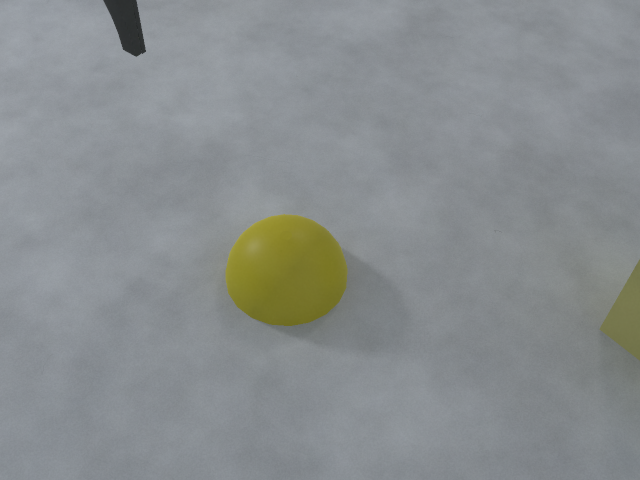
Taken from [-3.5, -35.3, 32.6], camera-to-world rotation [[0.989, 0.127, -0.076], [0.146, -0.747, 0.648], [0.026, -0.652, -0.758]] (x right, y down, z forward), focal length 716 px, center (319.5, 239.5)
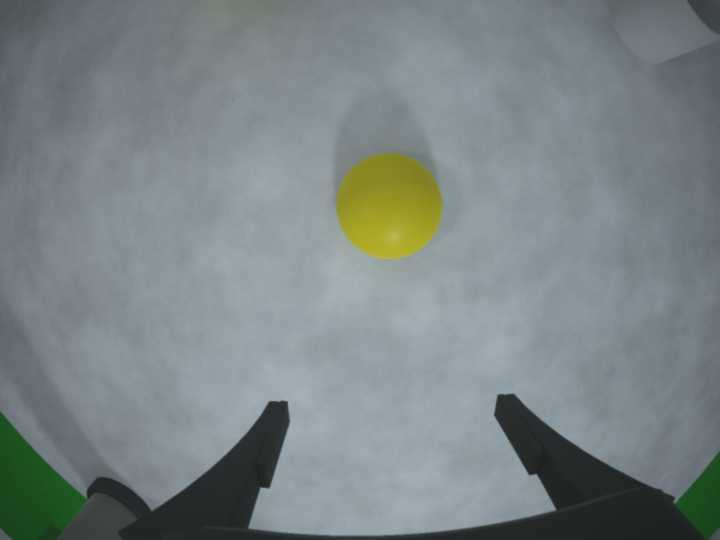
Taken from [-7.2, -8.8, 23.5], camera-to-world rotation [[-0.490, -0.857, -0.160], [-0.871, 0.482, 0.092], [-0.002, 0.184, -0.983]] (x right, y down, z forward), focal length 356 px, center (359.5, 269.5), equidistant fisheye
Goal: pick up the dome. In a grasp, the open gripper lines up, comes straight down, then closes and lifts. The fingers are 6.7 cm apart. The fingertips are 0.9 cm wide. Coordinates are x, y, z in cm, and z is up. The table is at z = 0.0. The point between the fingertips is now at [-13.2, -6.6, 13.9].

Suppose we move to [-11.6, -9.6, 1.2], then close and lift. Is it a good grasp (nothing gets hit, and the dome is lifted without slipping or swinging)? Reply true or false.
false
